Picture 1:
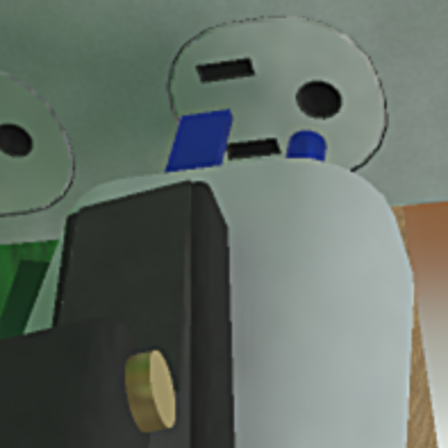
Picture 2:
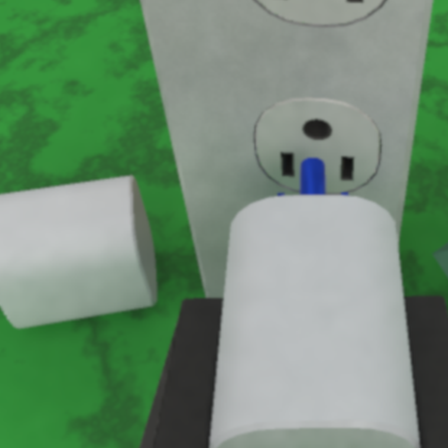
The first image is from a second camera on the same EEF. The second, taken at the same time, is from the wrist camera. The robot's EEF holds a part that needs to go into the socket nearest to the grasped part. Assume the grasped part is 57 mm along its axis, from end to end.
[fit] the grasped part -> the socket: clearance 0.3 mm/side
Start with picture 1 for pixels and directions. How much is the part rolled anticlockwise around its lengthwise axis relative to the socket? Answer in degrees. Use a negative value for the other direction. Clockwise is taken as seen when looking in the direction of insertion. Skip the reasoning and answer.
0

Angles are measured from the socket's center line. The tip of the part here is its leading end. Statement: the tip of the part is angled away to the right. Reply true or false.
false

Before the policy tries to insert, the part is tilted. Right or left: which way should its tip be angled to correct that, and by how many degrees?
Right, 4 degrees

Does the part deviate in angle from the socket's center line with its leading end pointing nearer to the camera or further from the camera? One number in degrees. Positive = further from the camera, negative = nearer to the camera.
-4

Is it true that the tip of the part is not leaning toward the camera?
No
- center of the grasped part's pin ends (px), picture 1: (262, 148)
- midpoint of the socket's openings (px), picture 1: (275, 105)
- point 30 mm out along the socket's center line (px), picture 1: (227, 256)
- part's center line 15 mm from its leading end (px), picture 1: (244, 234)
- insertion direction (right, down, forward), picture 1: [0.21, -0.55, 0.81]
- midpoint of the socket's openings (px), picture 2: (317, 150)
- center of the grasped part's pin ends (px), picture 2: (312, 184)
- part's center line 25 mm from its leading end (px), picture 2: (313, 291)
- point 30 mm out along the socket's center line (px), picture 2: (301, 270)
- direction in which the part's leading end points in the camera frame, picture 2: [-0.02, -0.73, 0.68]
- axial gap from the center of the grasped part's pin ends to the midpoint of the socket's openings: 9.6 mm
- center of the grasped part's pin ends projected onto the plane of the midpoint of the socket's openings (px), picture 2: (317, 149)
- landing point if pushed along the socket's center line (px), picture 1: (276, 105)

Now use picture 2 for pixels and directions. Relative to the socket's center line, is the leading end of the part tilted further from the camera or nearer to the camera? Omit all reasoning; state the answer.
further
